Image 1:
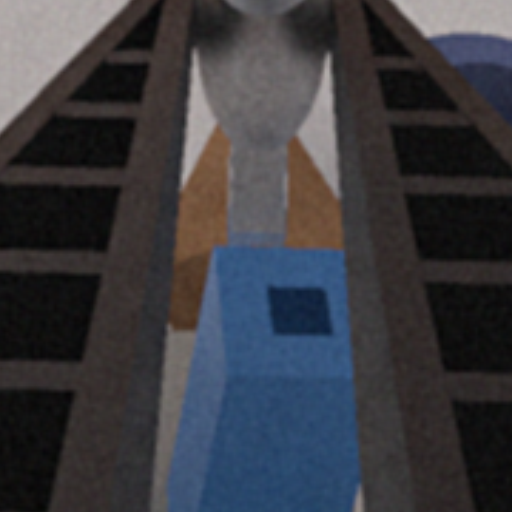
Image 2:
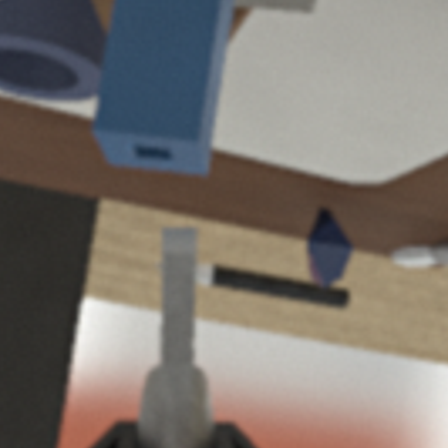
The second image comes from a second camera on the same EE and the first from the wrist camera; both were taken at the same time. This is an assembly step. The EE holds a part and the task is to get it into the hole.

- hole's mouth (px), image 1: (300, 310)
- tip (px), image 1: (256, 222)
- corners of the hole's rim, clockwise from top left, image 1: (267, 285), (326, 287), (334, 335), (273, 333)
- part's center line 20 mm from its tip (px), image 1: (259, 110)
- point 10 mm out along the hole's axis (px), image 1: (316, 241)
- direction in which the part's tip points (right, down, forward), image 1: [0.00, 0.66, 0.76]
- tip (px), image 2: (179, 235)
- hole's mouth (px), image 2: (152, 153)
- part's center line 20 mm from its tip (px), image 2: (177, 355)
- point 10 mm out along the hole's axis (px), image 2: (142, 214)
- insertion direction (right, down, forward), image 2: [0.16, -0.98, 0.12]
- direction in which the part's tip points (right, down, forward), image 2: [0.03, -0.92, 0.38]
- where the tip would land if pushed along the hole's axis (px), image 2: (191, 157)
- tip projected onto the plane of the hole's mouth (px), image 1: (238, 309)

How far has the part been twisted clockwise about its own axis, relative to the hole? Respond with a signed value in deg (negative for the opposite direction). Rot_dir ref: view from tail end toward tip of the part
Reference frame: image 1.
5

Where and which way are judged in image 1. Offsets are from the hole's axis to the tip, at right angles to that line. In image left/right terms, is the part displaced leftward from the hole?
Yes

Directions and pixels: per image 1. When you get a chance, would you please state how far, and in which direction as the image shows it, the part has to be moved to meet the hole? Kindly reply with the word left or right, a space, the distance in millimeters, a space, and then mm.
right 6.0 mm

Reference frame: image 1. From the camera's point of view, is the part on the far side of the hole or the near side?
The near side

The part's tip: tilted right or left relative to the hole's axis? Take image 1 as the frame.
right

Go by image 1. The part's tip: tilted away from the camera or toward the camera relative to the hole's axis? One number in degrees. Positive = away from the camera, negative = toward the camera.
16

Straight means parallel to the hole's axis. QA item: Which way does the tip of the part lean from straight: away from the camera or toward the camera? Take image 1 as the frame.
The tip leans 16° away from the camera.
